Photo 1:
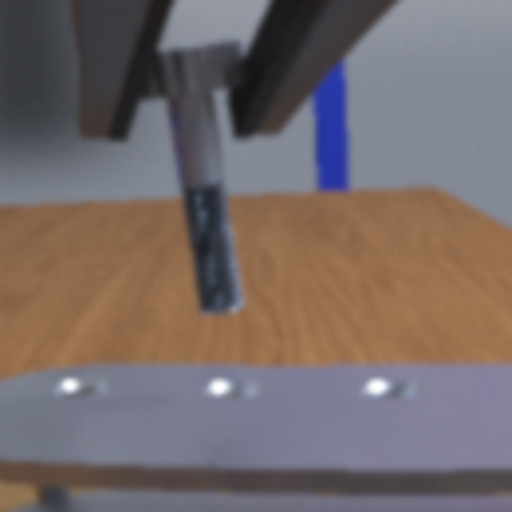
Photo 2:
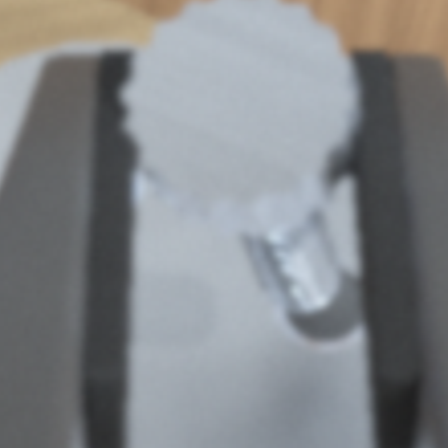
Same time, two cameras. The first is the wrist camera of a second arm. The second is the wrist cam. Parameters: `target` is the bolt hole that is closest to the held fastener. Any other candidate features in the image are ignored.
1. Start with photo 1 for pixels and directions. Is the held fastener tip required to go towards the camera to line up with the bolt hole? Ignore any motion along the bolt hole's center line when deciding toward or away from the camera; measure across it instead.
No
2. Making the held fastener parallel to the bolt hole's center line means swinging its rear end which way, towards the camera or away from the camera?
Away
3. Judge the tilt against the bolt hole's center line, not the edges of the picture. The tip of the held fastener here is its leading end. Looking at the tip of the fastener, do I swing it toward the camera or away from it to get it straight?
Toward
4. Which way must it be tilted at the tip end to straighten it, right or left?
left
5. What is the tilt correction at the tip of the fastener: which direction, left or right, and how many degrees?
Left, 6°
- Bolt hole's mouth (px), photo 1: (234, 389)
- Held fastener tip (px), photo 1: (221, 308)
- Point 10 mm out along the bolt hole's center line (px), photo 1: (231, 313)
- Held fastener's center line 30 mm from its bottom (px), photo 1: (185, 71)
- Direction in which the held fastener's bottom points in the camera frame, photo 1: [0.14, 0.98, 0.16]
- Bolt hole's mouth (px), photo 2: (325, 299)
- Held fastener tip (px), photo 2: (300, 274)
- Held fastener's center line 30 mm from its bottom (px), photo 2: (244, 115)
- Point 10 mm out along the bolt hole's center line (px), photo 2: (325, 252)
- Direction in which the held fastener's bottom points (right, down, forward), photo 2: [0.15, 0.41, 0.90]
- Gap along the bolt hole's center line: 11.2 mm
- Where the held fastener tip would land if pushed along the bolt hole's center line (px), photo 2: (300, 326)
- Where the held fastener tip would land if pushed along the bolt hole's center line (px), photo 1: (225, 395)
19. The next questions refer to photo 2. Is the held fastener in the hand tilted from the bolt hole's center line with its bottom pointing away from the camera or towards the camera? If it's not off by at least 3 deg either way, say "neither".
neither
